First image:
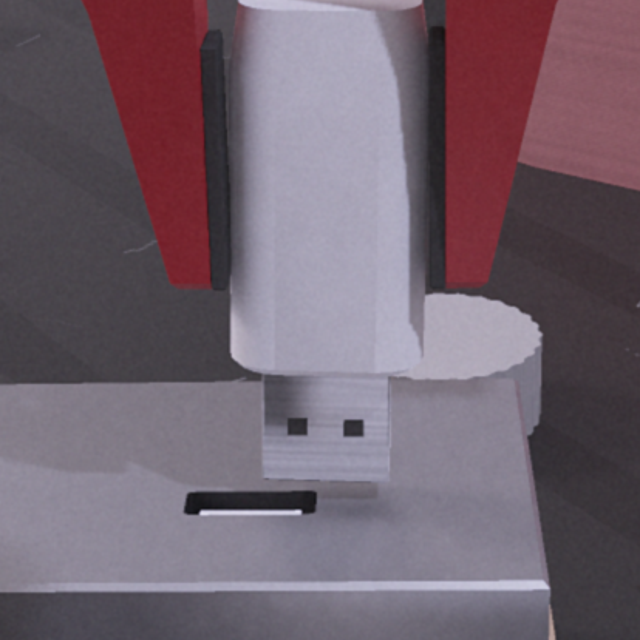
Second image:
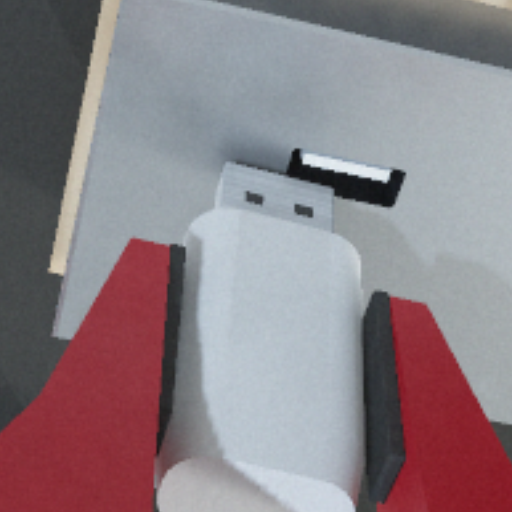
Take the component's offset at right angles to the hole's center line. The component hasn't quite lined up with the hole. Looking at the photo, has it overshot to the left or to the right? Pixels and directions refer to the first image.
It has overshot to the right.
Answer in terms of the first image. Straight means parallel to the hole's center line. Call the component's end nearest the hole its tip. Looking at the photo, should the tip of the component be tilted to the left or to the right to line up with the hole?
To the right.
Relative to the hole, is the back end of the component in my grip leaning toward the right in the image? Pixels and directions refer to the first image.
Yes
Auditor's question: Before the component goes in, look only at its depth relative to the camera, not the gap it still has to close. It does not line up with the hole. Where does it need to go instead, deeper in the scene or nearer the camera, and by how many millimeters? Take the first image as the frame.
Nearer the camera, 2 mm
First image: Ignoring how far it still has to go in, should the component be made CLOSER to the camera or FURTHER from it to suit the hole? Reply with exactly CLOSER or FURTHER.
CLOSER
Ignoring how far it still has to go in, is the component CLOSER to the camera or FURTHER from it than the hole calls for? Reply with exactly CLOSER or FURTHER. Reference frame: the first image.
FURTHER
